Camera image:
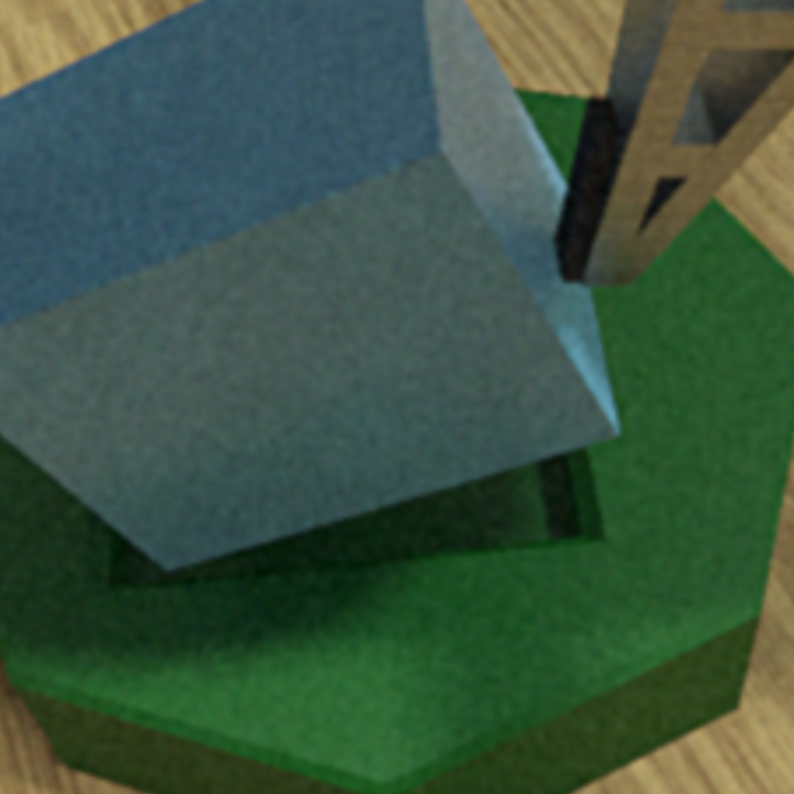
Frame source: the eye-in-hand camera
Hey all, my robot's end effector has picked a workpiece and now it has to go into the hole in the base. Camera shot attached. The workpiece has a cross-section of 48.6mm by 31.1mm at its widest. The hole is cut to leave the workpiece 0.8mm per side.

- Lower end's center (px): (369, 383)
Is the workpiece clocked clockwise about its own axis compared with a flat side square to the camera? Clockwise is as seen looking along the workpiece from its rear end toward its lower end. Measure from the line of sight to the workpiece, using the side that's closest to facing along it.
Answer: Yes
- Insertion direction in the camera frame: [0.17, 0.61, 0.77]
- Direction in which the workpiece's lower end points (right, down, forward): [0.50, 0.54, 0.68]
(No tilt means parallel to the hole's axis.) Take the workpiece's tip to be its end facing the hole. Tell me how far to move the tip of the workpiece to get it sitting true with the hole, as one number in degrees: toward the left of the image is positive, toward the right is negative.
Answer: 20°
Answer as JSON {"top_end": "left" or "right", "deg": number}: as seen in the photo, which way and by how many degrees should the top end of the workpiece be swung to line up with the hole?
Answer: {"top_end": "right", "deg": 20}
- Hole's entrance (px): (329, 425)
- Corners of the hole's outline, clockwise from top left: (115, 340), (536, 288), (583, 526), (103, 576)
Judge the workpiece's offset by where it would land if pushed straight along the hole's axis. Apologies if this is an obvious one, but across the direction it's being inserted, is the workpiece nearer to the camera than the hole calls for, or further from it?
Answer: nearer
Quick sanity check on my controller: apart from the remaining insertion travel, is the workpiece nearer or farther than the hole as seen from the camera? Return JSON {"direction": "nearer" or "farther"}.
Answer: {"direction": "nearer"}
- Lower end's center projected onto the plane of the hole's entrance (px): (378, 435)
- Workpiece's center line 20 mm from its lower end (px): (277, 271)
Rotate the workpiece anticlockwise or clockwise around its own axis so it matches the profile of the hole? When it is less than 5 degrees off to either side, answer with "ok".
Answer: ok
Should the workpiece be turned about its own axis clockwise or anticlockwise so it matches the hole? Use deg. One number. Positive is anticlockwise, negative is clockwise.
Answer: 1
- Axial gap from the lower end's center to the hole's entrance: 9 mm
